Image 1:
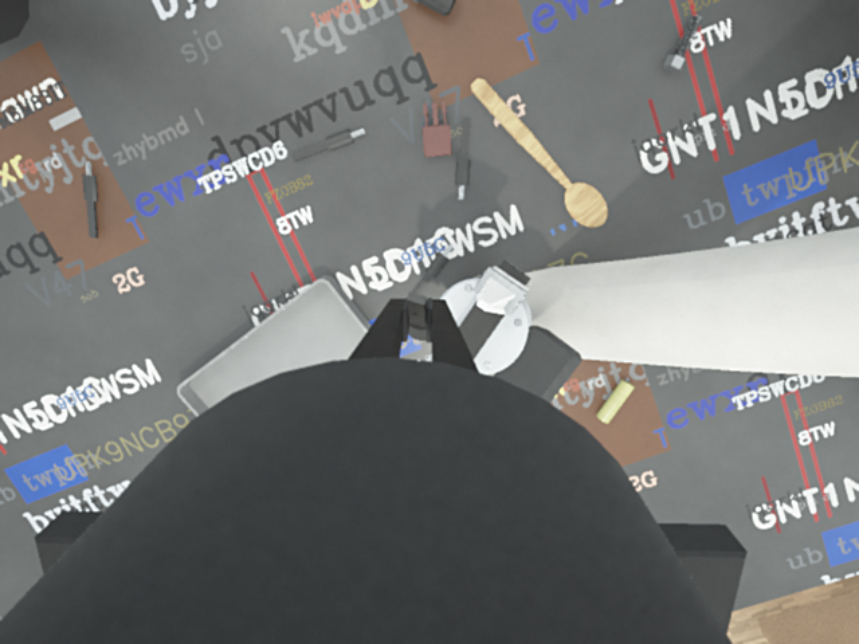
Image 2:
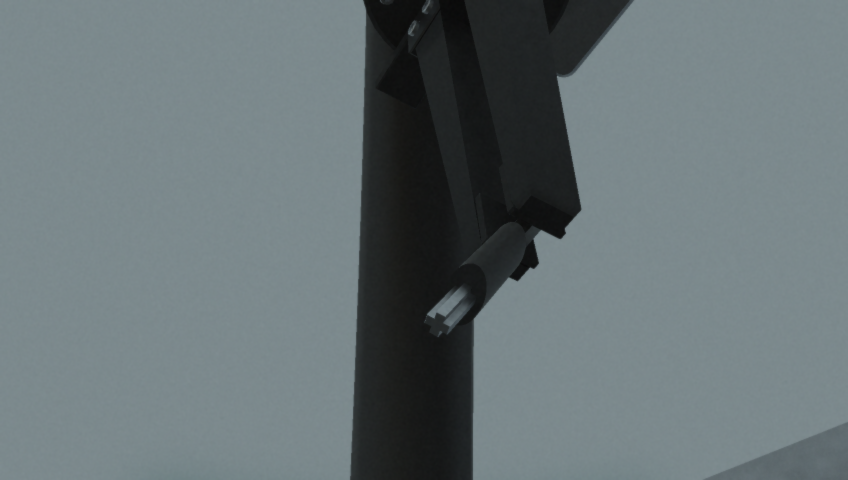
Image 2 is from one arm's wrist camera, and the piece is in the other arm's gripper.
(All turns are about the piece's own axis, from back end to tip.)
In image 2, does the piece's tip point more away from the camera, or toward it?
Toward
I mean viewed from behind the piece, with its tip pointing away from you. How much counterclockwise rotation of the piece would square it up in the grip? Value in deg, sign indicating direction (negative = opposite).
17
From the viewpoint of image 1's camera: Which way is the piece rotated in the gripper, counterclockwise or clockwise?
Clockwise
